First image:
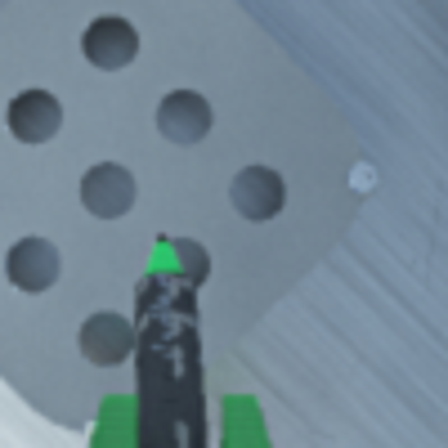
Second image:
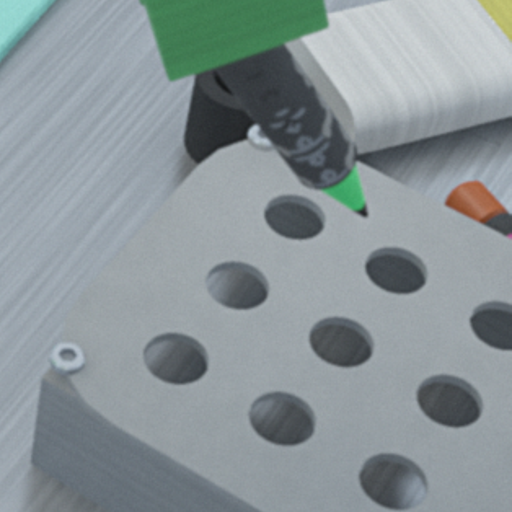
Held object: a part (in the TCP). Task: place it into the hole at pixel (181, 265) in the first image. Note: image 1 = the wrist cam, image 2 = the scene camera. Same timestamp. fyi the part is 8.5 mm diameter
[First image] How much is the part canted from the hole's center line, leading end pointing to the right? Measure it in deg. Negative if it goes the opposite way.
-1.5
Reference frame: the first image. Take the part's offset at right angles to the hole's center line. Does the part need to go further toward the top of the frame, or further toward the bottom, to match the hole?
Further toward the bottom
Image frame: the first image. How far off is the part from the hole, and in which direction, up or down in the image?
5.8 mm up
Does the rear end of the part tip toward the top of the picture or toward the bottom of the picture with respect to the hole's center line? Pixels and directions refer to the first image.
down
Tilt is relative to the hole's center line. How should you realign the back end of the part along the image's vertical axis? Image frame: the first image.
Tilt it up
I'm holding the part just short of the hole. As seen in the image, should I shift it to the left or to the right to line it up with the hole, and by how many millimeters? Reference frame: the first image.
To the right, 3.5 mm
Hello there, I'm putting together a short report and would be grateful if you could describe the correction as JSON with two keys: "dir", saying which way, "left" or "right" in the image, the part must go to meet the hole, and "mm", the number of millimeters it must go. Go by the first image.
{"dir": "right", "mm": 3.5}
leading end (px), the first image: (162,235)
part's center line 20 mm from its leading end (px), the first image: (166,322)
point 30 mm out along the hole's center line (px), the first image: (185,273)
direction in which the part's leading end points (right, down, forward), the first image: [-0.04, -0.71, 0.70]
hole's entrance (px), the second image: (282,418)
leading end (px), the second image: (365,215)
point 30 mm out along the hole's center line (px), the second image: (319,283)
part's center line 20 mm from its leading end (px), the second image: (309,137)
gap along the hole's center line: 39.0 mm
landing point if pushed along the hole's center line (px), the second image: (313,394)
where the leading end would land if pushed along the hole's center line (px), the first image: (161,232)
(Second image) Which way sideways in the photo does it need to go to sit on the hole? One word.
left
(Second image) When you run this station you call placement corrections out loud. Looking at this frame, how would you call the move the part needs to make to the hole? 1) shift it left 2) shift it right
1
